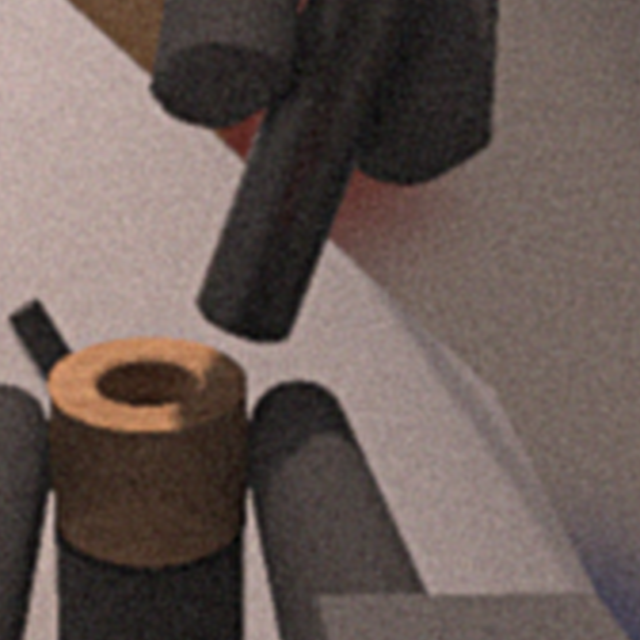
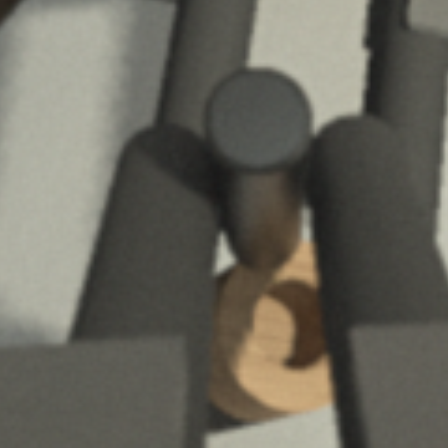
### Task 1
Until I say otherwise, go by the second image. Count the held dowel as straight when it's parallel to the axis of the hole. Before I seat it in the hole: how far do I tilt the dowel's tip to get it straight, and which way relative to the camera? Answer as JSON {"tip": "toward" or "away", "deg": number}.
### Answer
{"tip": "toward", "deg": 18}

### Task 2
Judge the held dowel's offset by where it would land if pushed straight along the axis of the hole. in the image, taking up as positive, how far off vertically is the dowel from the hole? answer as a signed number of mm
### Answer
+13.9 mm

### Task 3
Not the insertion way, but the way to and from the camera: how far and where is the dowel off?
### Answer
3.5 mm too close to the camera

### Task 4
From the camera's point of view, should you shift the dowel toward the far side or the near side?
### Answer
The far side
